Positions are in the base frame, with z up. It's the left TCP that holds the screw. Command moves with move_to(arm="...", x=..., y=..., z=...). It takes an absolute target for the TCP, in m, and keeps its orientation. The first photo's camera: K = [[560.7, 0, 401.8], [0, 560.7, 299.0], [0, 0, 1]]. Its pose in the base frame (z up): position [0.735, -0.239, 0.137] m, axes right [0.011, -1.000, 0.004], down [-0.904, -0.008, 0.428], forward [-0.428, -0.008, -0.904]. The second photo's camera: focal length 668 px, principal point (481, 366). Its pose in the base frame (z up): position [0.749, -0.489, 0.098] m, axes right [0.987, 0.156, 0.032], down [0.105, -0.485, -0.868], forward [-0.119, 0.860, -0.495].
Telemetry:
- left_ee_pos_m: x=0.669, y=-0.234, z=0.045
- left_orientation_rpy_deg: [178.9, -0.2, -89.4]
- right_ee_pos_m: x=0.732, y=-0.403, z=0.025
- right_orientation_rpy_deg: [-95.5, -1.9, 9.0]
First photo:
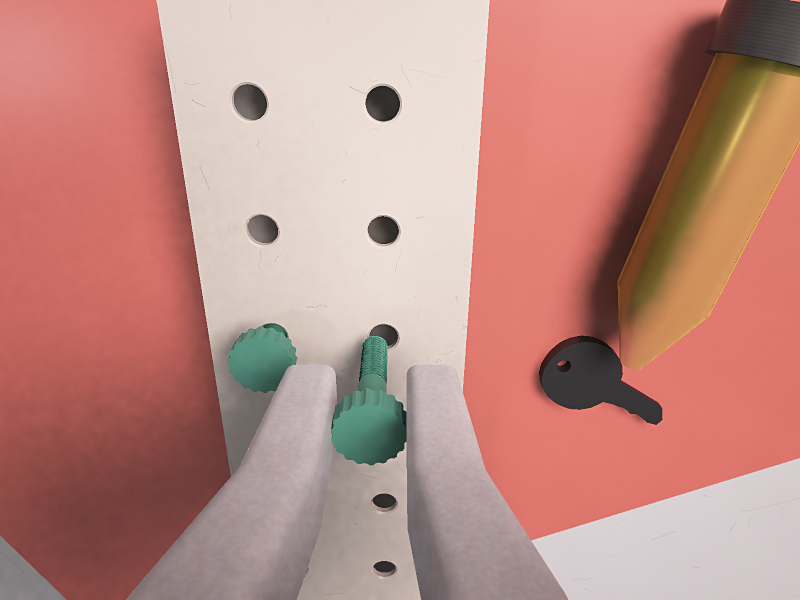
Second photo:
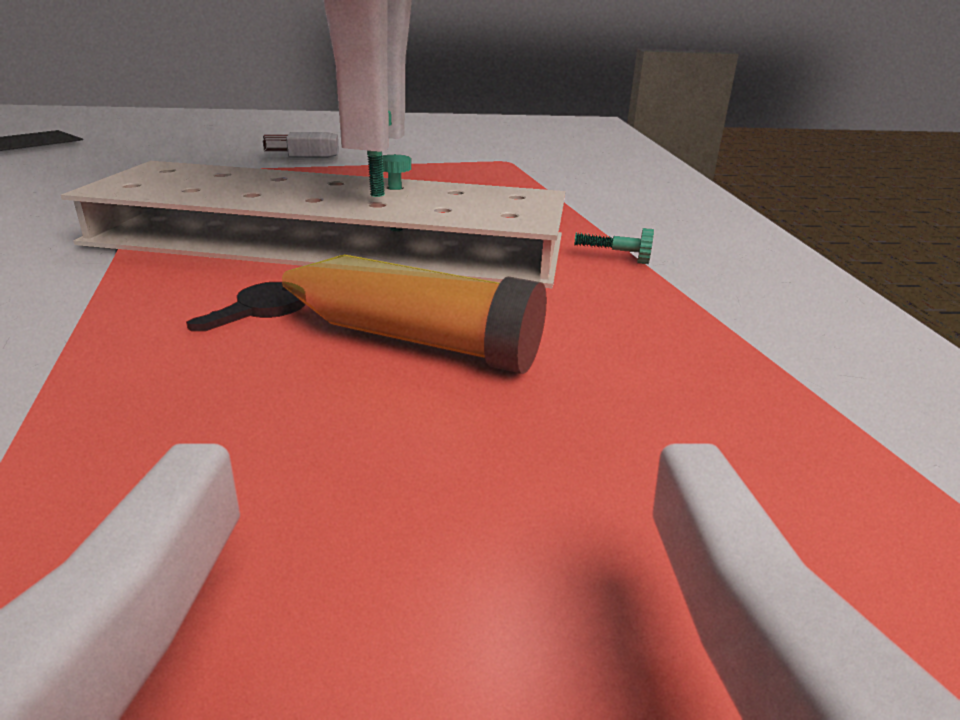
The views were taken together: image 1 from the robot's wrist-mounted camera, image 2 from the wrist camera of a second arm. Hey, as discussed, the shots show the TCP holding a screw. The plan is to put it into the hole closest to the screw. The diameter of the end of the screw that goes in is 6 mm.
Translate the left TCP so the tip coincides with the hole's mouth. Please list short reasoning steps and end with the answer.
Now at x=0.669, y=-0.234, z=0.045
Move by x=0.000, y=-0.002, z=-0.003
x: 0.669 + 0.000 = 0.669
y: -0.234 - 0.002 = -0.236
z: 0.045 - 0.003 = 0.042
Answer: move_to(arm="left", x=0.669, y=-0.236, z=0.042)
